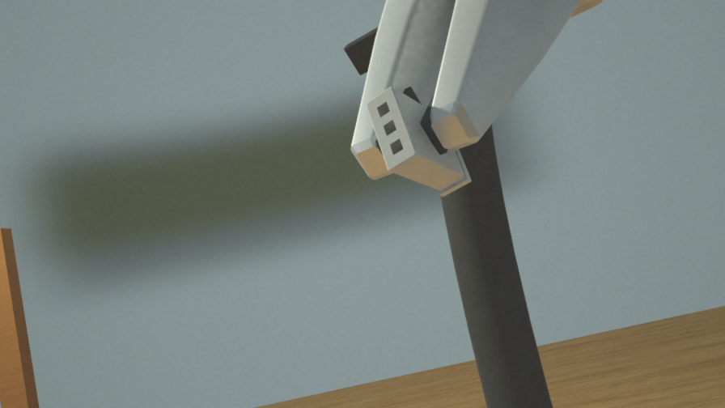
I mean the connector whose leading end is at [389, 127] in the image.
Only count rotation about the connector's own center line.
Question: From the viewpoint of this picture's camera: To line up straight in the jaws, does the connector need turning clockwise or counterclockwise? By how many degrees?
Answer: clockwise, 10.7°
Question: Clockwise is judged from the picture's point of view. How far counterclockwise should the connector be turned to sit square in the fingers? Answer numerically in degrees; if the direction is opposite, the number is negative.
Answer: -10.7
